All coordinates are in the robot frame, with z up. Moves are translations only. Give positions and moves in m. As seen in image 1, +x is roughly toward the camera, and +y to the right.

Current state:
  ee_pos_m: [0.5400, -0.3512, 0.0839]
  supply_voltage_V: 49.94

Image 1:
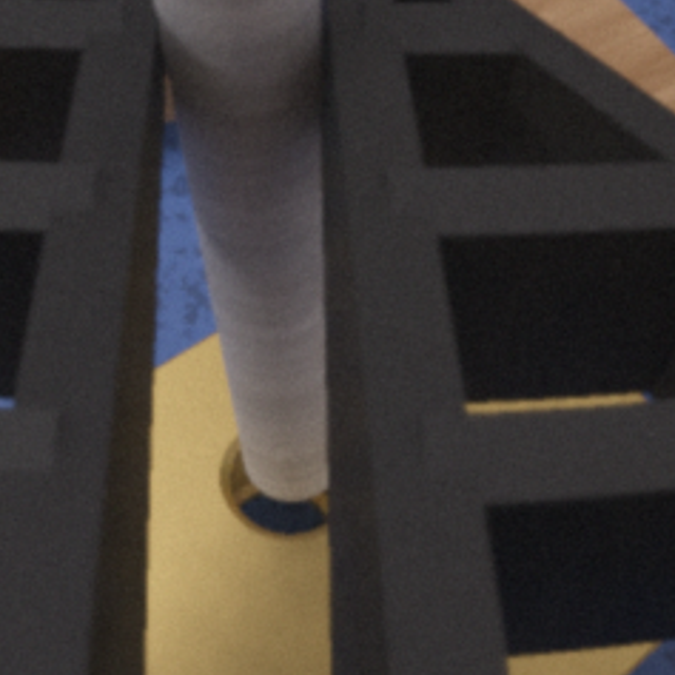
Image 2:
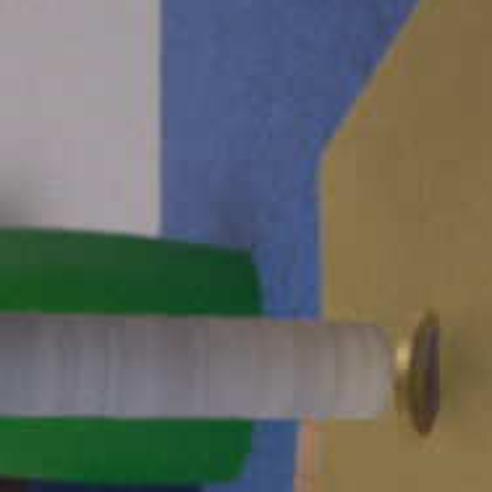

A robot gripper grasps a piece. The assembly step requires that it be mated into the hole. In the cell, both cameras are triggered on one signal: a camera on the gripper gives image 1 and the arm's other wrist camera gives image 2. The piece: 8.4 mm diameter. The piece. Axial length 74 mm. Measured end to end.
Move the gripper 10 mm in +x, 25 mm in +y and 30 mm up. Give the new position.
[0.5500, -0.3262, 0.1139]
